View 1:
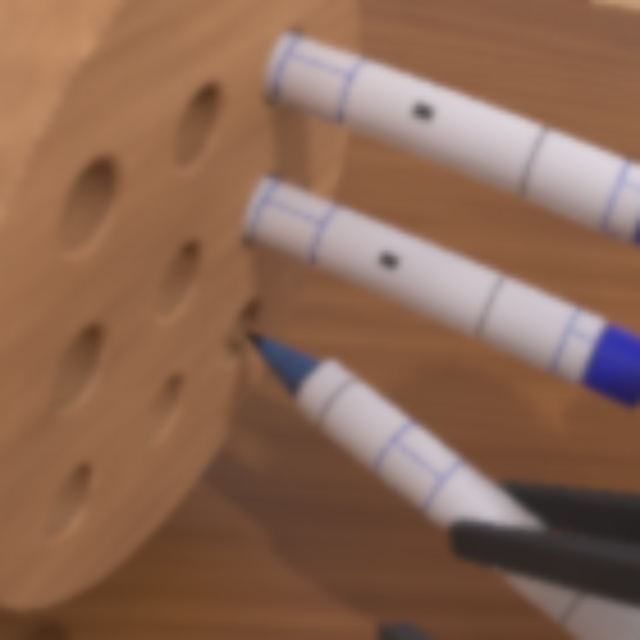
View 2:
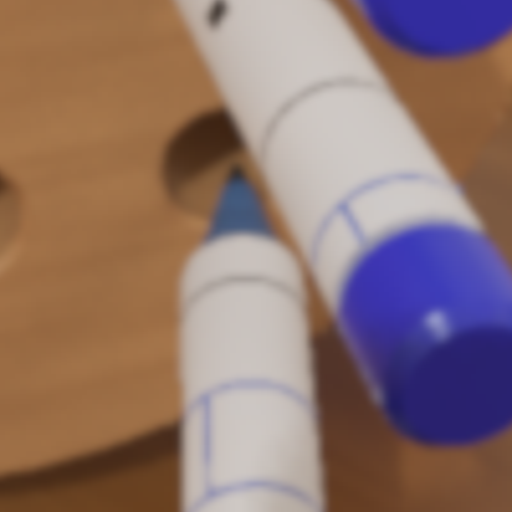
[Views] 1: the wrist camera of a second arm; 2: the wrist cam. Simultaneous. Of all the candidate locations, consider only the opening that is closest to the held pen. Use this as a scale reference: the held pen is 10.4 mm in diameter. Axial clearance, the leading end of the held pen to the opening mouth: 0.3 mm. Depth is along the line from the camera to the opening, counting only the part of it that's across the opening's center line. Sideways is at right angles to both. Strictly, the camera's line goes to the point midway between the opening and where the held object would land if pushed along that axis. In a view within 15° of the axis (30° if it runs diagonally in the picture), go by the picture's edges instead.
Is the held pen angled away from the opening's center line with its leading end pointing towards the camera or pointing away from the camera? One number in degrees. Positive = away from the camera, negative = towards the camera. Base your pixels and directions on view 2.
-1
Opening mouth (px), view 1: (242, 334)
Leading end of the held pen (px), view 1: (246, 332)
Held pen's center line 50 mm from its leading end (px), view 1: (468, 507)
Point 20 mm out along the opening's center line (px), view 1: (343, 381)
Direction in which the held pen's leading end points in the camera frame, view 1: [-0.65, -0.58, 0.49]
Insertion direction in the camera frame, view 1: [-0.81, -0.41, 0.42]
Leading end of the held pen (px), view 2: (236, 168)
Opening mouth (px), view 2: (227, 169)
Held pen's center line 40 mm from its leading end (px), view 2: (252, 483)
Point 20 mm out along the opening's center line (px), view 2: (284, 287)
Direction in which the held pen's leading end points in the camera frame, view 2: [-0.04, -0.62, 0.79]
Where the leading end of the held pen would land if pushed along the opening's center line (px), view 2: (236, 166)
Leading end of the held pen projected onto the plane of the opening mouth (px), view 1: (244, 331)
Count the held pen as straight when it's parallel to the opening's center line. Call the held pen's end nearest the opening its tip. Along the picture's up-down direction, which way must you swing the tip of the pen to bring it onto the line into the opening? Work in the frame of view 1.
Downward
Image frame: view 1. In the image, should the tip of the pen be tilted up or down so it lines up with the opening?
down
